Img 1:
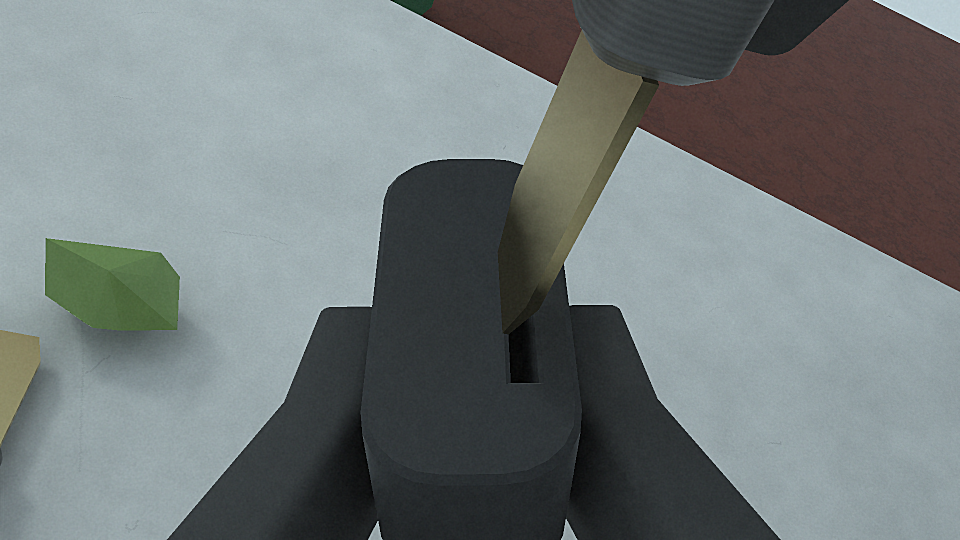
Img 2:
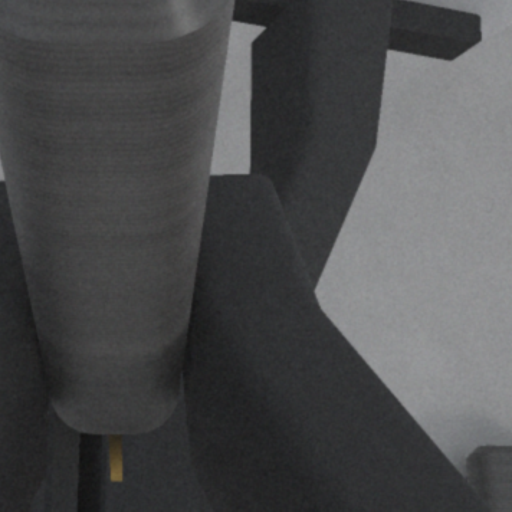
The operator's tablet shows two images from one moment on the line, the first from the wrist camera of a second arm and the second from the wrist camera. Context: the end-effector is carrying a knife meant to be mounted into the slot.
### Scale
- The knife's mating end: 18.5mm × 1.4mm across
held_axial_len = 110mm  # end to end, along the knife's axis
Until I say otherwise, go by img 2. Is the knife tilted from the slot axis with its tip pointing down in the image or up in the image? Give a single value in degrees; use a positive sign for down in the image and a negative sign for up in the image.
1

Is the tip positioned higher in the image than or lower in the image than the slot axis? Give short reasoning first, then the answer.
Tip at (117,421), slot at (91,436)
Gap along the axis ≈ 4.5 mm
Pushed straight in, it lands at (108,429)
Its miss has a component of 7.7 px up in the image
Scale that way ≈ 7.52 px/mm
Offset = 7.7 / 7.52 = 1.0 mm
=> Higher

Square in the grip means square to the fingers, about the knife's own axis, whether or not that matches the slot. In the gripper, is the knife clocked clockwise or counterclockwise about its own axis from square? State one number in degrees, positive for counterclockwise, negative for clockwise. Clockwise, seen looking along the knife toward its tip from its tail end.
-2

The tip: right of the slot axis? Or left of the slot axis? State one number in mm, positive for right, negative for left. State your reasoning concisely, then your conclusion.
Tip at (117,421), slot at (91,436)
Gap along the axis ≈ 4.5 mm
Pushed straight in, it lands at (108,429)
Its miss has a component of 16.4 px right
Scale that way ≈ 7.19 px/mm
Offset = 16.4 / 7.19 = 2.3 mm
=> 2.3
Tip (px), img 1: (502,291)
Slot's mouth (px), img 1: (520,310)
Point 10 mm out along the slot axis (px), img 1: (524,249)
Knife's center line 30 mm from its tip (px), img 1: (608,68)
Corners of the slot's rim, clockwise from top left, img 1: (504,250), (528,250), (539,379), (510,380)
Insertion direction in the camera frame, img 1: [0.00, 0.70, 0.71]
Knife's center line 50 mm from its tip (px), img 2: (113,285)
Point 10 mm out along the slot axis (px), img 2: (112,418)
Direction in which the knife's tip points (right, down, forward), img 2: [0.00, 0.49, 0.87]
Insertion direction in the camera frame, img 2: [-0.28, 0.46, 0.84]
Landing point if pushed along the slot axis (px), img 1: (501,317)

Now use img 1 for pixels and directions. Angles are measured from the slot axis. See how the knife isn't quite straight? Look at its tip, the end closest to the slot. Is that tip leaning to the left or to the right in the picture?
Left

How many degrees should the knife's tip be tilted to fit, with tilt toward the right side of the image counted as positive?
17°
